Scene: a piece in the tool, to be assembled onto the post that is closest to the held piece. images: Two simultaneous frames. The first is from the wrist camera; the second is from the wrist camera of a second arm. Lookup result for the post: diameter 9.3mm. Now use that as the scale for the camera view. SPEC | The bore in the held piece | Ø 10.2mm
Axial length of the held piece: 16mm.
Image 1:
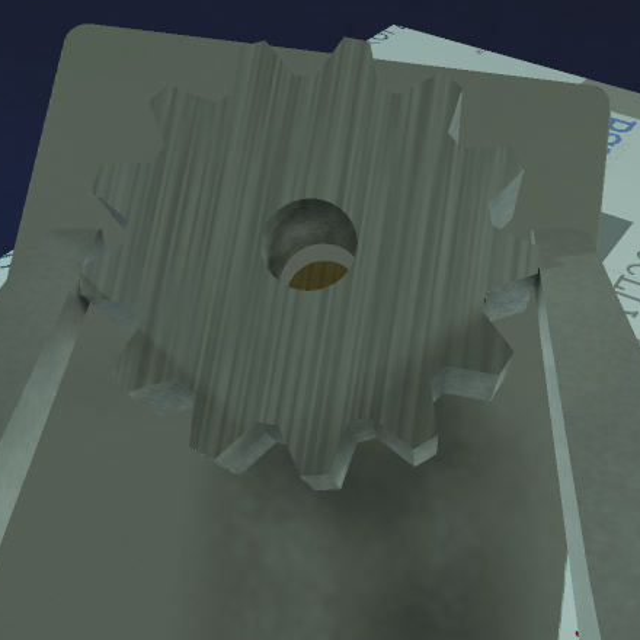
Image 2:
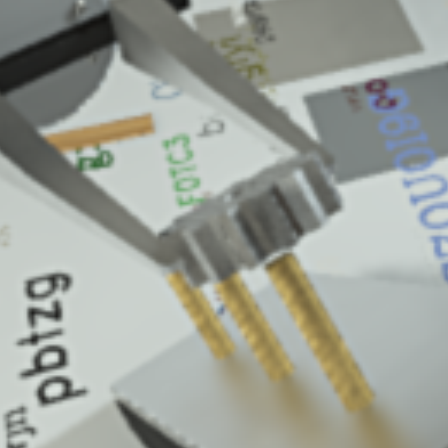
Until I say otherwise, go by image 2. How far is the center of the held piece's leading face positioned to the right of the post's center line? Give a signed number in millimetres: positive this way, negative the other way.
-0.3

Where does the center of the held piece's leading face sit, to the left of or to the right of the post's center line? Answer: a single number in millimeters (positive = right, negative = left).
-0.3

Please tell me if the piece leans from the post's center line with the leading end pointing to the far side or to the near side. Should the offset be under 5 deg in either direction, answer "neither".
neither
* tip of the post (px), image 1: (323,296)
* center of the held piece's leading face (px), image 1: (322,284)
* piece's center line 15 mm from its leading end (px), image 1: (310,247)
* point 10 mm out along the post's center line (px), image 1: (316,274)
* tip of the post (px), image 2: (278,259)
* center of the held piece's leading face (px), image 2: (267,242)
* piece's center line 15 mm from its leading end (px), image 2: (240,196)
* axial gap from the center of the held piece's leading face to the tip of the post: 5.7 mm
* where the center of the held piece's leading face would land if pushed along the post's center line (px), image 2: (277,260)
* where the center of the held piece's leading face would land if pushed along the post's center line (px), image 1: (326,296)
